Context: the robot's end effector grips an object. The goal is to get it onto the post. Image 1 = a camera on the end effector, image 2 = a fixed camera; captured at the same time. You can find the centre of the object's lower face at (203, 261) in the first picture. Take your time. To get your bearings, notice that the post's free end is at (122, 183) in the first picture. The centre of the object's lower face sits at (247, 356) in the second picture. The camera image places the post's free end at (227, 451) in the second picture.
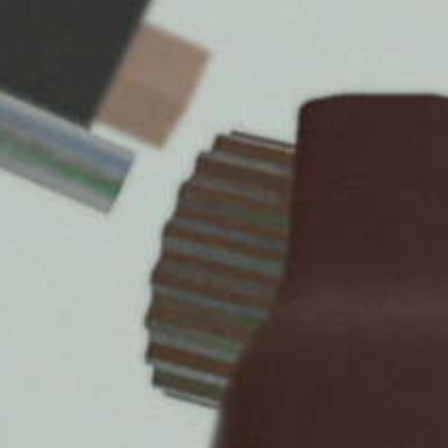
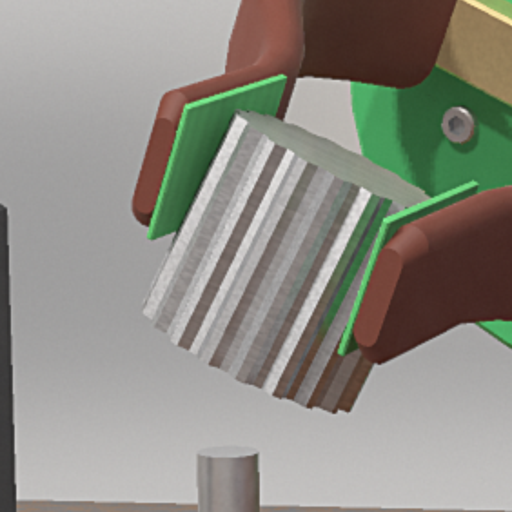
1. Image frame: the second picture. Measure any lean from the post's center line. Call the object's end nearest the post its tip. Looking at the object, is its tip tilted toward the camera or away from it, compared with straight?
away
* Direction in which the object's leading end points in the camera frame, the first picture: [-0.95, -0.20, 0.24]
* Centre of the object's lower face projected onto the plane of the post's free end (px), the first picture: (107, 220)
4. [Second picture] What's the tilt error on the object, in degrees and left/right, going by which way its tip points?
26° left
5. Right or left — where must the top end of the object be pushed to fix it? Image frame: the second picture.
It must be pushed to the left.
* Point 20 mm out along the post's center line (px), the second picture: (224, 263)
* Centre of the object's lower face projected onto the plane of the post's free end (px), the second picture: (248, 444)
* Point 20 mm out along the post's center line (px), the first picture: (315, 267)
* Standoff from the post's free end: 10 mm
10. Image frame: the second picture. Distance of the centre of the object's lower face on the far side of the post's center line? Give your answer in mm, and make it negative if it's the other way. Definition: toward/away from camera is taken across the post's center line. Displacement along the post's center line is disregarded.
4
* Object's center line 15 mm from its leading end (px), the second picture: (308, 231)
